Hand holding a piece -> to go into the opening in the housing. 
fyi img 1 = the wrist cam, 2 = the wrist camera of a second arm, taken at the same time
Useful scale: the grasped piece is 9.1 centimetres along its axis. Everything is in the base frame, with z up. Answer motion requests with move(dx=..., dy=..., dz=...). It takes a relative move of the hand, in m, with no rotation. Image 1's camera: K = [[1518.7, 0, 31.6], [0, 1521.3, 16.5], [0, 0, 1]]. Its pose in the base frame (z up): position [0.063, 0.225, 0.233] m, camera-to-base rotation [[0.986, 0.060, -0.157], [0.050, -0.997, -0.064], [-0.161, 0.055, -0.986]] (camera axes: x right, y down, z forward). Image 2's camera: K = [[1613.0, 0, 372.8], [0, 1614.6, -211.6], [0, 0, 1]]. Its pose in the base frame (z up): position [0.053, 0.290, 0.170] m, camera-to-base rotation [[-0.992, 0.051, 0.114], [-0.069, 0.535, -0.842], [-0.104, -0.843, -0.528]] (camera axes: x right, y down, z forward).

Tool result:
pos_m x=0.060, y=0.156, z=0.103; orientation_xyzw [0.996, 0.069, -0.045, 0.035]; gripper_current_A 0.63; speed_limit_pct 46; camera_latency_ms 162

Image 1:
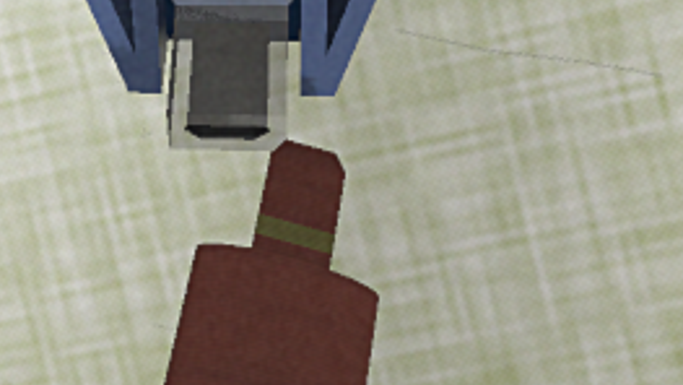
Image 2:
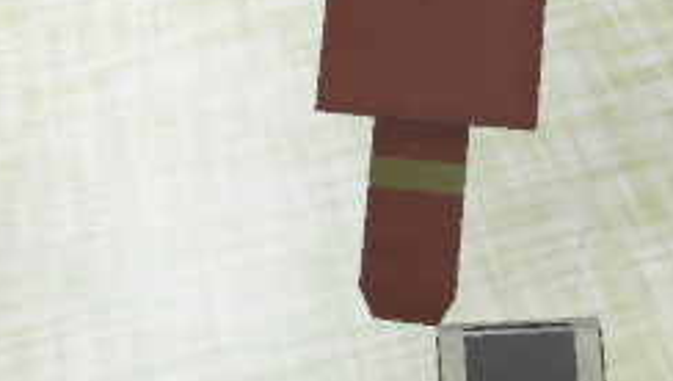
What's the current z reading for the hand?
0.103

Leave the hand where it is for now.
move(dx=0.000, dy=0.000, dz=0.000)
